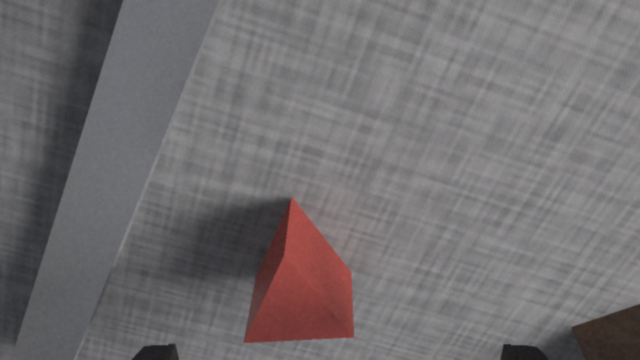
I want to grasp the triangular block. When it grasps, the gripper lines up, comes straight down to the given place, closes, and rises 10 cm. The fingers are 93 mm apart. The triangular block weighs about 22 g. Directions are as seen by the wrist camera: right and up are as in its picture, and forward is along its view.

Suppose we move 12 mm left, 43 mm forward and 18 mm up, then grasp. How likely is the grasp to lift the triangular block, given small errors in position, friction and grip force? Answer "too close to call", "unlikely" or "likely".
too close to call

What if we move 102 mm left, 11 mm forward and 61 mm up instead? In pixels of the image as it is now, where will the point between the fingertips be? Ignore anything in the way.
(8, 146)

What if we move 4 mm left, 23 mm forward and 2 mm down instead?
(323, 338)

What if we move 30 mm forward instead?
(335, 325)

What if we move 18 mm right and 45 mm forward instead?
(381, 315)

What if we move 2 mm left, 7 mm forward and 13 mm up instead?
(331, 302)

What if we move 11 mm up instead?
(338, 317)

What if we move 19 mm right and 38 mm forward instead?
(387, 319)
